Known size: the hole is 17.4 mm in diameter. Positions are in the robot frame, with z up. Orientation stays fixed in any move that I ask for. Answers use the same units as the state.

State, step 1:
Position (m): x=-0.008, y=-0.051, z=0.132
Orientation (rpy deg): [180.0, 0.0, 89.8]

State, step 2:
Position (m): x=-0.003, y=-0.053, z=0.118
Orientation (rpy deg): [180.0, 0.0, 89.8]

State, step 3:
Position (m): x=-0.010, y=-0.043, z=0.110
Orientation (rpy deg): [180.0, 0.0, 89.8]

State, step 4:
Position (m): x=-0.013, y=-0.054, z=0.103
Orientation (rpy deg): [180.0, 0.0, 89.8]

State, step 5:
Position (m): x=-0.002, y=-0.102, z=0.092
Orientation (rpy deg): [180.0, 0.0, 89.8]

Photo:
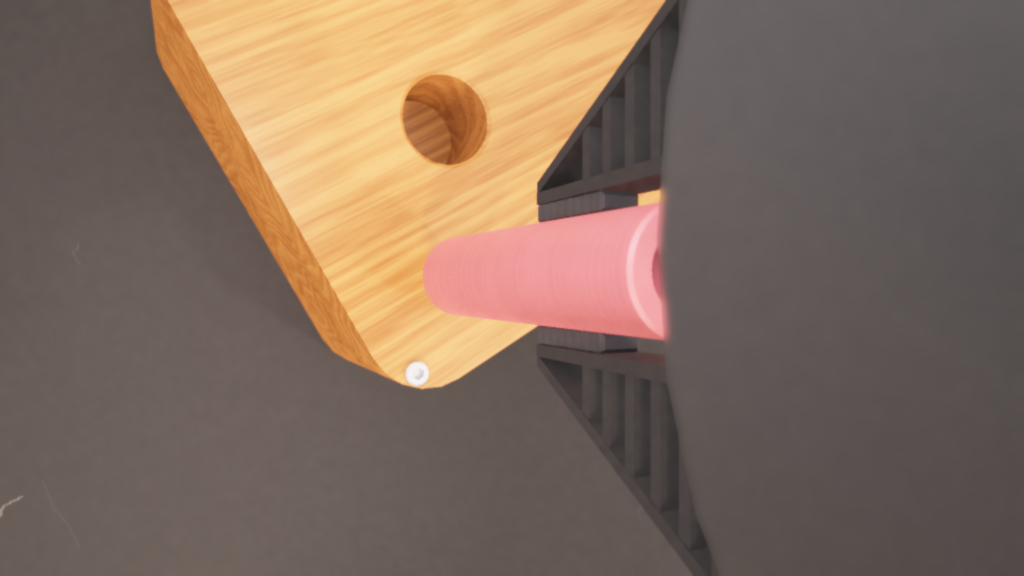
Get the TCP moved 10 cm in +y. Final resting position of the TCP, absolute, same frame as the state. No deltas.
x=-0.002, y=-0.002, z=0.092
